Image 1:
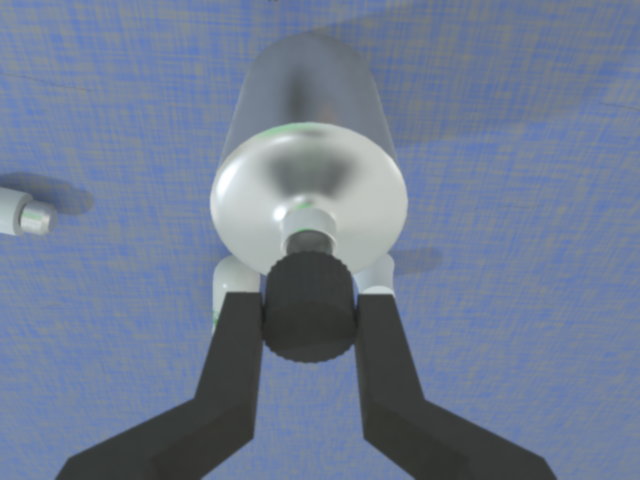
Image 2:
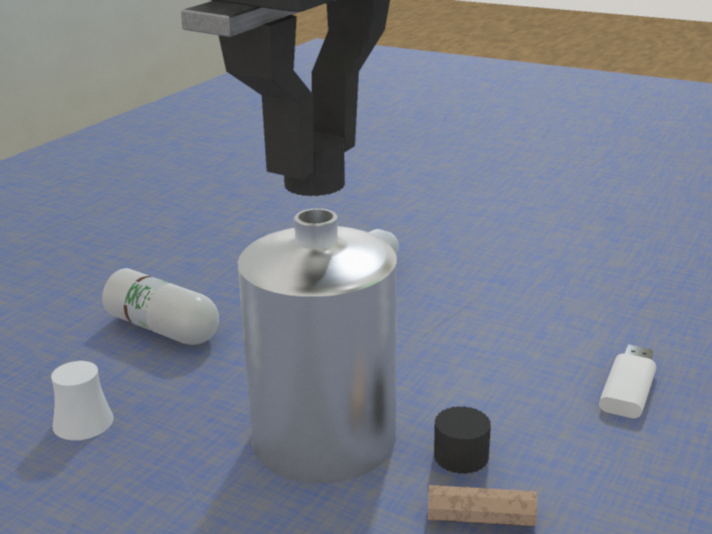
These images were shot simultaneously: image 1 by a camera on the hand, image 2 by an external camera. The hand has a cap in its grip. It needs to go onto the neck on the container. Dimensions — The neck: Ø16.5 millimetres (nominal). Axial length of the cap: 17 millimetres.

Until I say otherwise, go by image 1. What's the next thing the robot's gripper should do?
It's lined up and straight, so push it straight on.
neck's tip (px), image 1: [309, 251]
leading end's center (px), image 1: [309, 283]
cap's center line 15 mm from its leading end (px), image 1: [309, 327]
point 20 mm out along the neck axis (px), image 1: [309, 302]
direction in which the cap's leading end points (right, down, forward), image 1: [-0.02, -0.63, 0.77]
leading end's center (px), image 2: [314, 184]
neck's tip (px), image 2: [315, 216]
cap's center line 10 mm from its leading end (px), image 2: [313, 159]
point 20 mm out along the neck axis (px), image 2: [313, 167]
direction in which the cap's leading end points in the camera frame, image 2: [0.02, 0.90, 0.45]
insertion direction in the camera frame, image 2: [0.02, 0.90, 0.44]
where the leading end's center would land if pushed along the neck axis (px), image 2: [315, 216]
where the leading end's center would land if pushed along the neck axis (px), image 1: [309, 250]

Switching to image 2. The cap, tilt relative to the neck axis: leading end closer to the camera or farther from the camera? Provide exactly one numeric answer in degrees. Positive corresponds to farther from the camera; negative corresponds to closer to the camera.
0

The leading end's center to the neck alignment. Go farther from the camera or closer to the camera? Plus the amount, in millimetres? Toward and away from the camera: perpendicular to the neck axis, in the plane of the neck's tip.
0.0 mm
